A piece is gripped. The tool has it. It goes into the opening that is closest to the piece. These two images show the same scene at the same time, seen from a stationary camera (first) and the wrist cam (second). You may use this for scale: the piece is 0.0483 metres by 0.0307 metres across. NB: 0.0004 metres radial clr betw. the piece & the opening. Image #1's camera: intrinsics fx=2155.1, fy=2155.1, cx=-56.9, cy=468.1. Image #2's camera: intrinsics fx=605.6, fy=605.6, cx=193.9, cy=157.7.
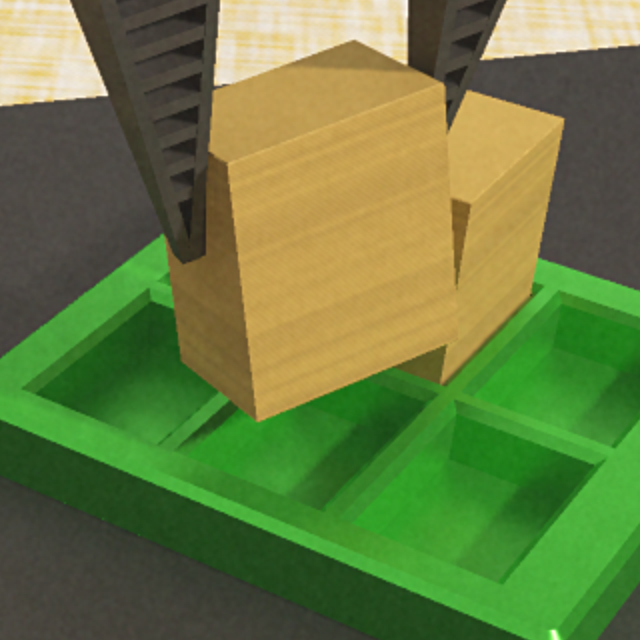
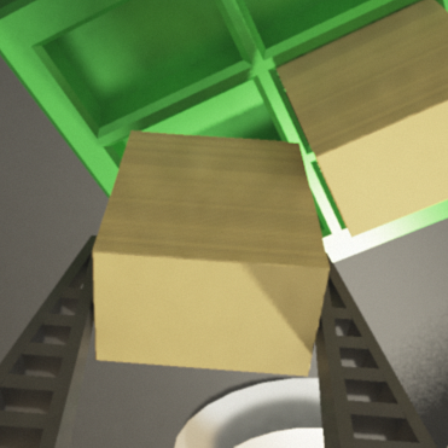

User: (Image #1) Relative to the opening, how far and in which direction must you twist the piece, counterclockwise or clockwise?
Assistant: Twist it 29° counterclockwise.
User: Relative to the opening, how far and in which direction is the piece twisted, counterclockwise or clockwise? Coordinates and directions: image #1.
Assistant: It's twisted 29° clockwise.
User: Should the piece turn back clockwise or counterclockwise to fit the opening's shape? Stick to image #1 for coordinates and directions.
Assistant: counterclockwise
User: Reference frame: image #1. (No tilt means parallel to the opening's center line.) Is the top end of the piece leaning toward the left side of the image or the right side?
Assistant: Left side
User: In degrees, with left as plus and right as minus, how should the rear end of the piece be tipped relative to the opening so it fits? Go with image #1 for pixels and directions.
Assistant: -11°
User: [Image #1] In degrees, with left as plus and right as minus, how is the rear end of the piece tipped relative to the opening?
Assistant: +11°
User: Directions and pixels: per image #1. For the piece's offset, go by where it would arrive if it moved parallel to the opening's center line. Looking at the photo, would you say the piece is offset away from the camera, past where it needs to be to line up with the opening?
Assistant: Yes
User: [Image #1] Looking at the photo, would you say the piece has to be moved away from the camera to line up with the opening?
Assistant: No
